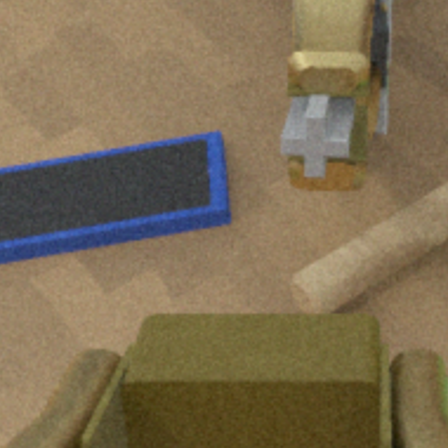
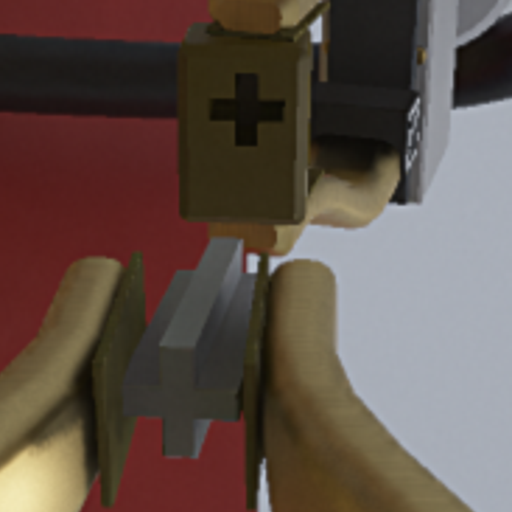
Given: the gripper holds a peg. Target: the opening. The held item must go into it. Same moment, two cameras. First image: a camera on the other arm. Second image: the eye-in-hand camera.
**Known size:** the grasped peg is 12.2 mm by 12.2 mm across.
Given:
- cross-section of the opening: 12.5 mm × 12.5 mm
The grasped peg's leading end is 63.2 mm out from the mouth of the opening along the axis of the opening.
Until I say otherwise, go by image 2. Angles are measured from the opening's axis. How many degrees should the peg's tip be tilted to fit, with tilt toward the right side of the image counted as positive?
-5.2°
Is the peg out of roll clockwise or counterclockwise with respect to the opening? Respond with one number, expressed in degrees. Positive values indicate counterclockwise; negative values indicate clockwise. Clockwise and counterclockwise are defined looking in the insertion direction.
1.7
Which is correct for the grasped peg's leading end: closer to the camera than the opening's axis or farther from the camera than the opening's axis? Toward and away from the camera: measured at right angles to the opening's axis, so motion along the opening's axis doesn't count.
Farther
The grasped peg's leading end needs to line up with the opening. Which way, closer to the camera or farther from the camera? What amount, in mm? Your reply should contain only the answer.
1.1 mm closer
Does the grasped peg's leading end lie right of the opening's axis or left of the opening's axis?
Right
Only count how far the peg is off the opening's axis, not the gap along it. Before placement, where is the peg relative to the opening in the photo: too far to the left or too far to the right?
It's too far to the right.
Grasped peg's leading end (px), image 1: (314, 147)
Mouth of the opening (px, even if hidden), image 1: (303, 367)
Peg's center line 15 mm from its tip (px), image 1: (320, 119)
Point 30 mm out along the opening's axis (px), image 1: (314, 252)
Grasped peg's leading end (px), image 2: (228, 284)
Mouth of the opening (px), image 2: (246, 110)
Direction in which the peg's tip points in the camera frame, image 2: [0.11, -0.31, 0.94]
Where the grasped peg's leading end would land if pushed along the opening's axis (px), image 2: (259, 119)
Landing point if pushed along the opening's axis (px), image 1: (292, 355)
